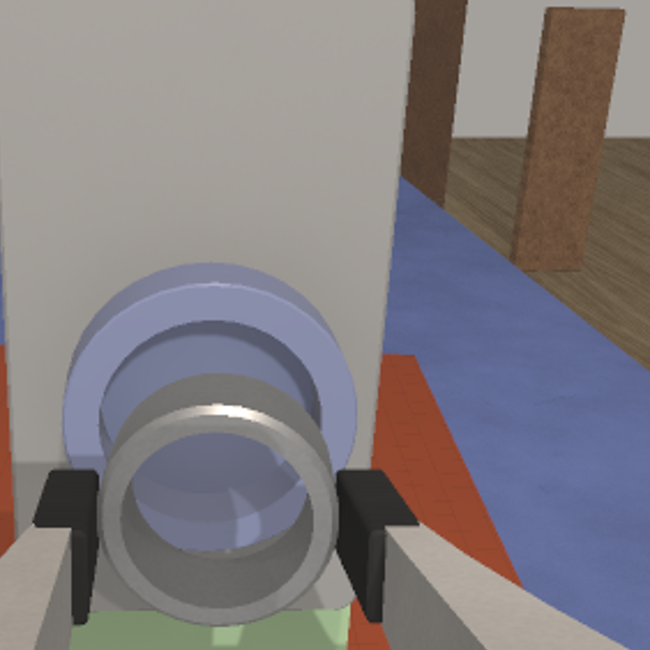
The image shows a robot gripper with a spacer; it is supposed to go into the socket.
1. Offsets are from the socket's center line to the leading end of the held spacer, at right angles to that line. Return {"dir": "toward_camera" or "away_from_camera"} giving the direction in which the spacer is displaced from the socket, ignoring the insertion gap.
{"dir": "toward_camera"}
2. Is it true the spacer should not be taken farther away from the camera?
No
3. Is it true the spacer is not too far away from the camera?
Yes
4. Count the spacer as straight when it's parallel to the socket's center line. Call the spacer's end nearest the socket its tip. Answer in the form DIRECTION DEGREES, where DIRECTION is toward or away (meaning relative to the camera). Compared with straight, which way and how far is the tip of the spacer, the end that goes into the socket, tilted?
away 6
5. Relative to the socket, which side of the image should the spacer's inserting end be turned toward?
Left
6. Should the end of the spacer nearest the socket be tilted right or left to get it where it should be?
left
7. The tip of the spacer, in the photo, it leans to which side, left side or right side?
right
